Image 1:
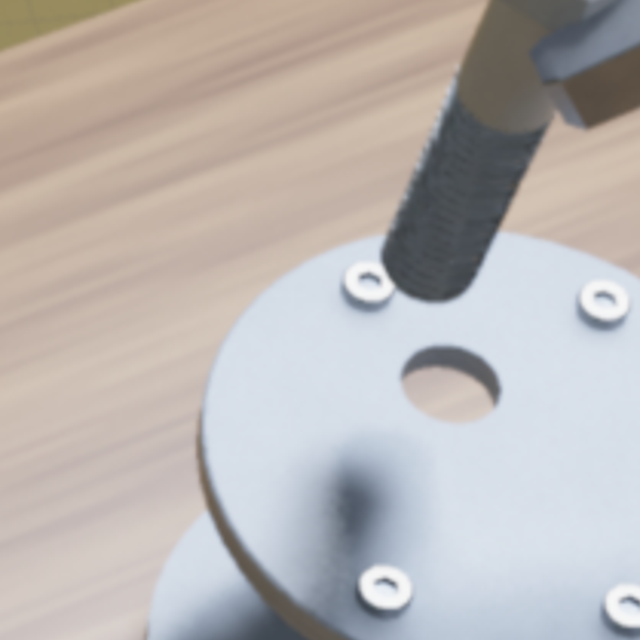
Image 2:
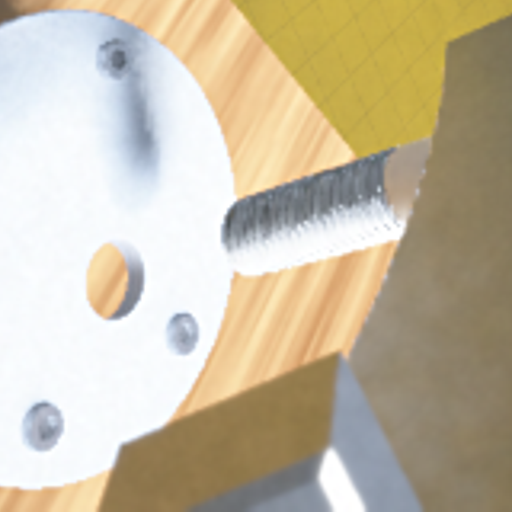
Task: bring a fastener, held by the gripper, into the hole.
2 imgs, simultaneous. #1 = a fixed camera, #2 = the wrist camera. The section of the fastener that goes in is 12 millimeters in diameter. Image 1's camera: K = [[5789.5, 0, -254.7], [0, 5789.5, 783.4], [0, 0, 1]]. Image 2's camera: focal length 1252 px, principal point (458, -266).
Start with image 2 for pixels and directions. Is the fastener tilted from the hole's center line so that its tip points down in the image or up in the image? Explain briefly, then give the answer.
Tip at (248, 236)
30 mm back along its center line: (383, 196)
If it were straight, that would be at (399, 222)
The difference has a component of 27.3 px up in the image
At about 7.49 px/mm, that's 27.3 / 7.49 = 3.6 mm
Its back end leans asin(3.6 / 30) = 7° that way, so its tip points down in the image
Final answer: down
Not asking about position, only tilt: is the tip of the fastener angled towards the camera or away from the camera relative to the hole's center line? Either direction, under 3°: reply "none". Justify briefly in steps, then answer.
Tip at (248, 236)
30 mm back along its center line: (383, 196)
If it were straight, that would be at (399, 222)
The difference has a component of 12.7 px towards the camera
At about 4.44 px/mm, that's 12.7 / 4.44 = 2.9 mm
Its back end leans asin(2.9 / 30) = 6° that way, so its tip points away from the camera
Final answer: away
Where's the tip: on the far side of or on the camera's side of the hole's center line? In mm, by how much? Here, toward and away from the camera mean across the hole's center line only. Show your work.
Image 2: tip at (248, 236), hole at (115, 279)
Image 1: tip at (427, 263), hole at (450, 383)
Let g be the gap along the axis, d the offset away from image 2's camera, and s the offset downward in image 2
s ≈ -4.8 mm
In image 2 it looks 19.8 mm out along the axis: 0.64 g + 0.77 d + 0.01 s = 19.8
In image 1 it looks -6.5 mm across the axis (right is positive): -1.0 d + 0.07 s = -6.5
Solving: g = 23.6 mm, d = 6.2 mm
Final answer: far side, 6.2 mm
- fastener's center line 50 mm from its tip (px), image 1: (540, 16)
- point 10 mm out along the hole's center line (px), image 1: (467, 329)
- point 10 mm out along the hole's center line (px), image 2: (157, 276)
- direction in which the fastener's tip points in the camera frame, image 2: [-0.73, 0.41, 0.55]
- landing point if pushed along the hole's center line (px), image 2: (146, 245)
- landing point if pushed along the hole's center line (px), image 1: (389, 394)
